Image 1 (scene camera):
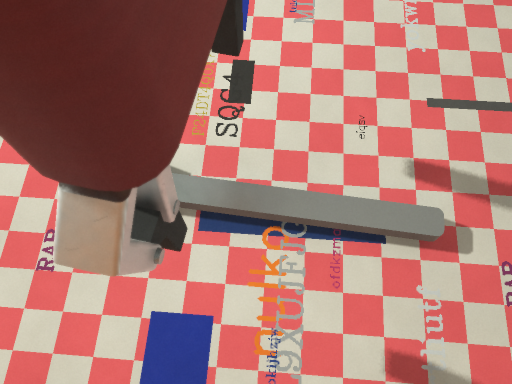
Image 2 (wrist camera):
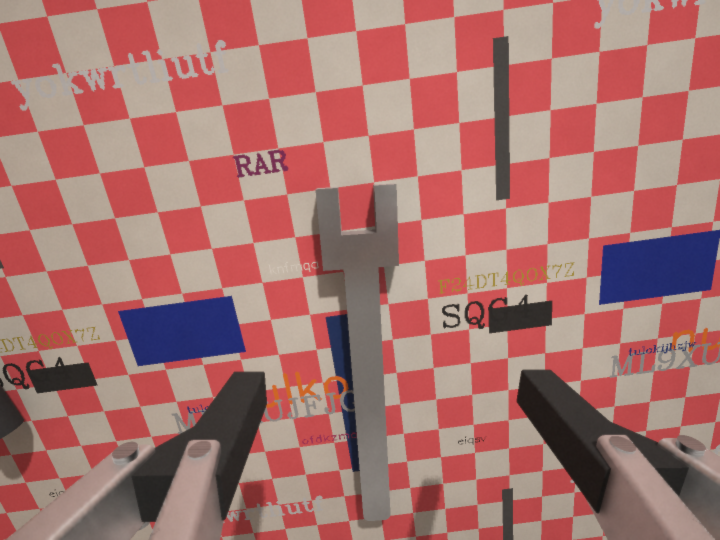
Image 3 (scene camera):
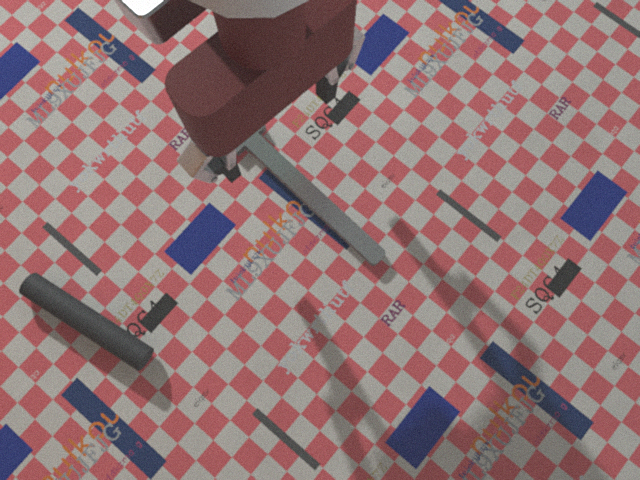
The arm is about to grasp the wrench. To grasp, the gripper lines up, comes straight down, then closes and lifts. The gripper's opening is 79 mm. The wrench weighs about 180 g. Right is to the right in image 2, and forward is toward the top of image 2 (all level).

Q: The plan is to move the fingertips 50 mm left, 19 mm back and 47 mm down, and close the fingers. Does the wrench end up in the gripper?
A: No

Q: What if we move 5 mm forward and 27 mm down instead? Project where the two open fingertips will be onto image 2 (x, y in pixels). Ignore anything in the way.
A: (281, 334) and (487, 333)

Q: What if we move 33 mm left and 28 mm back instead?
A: (172, 463) and (411, 459)

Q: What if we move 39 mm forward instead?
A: (254, 267) and (536, 267)

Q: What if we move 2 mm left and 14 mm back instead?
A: (262, 426) and (506, 424)

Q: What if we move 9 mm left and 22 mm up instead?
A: (206, 443) and (522, 439)

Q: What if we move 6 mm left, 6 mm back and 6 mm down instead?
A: (254, 393) and (490, 391)

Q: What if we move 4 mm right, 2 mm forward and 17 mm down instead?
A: (288, 353) and (507, 351)
